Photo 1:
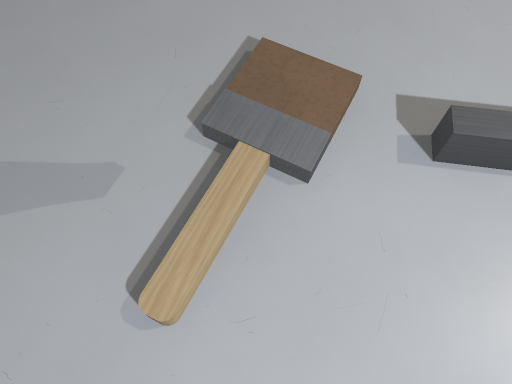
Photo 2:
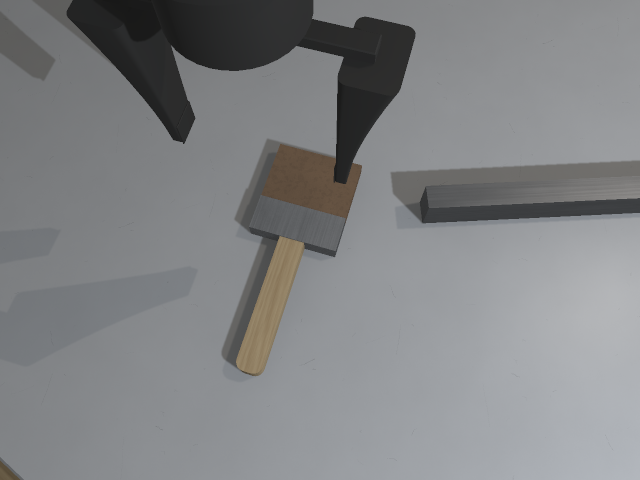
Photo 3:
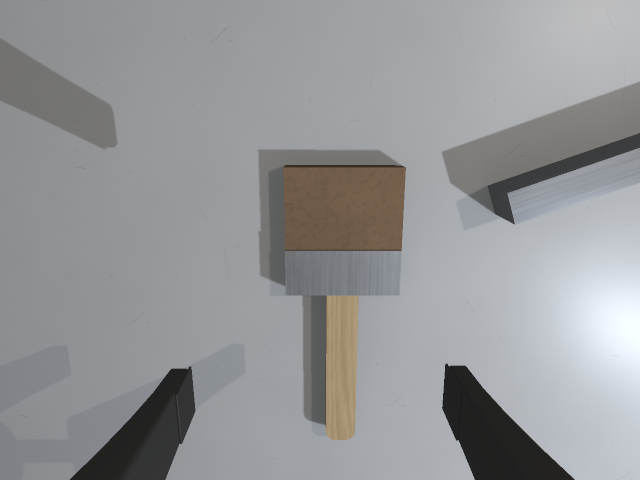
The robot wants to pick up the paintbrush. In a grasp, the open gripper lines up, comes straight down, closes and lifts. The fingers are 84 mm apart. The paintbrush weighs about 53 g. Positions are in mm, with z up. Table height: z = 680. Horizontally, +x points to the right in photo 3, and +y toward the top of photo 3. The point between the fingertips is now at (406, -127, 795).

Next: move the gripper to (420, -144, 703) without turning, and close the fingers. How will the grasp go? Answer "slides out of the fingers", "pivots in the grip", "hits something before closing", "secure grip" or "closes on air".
closes on air

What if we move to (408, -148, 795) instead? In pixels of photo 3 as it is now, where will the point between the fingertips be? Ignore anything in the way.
(326, 440)

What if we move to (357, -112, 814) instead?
(149, 382)
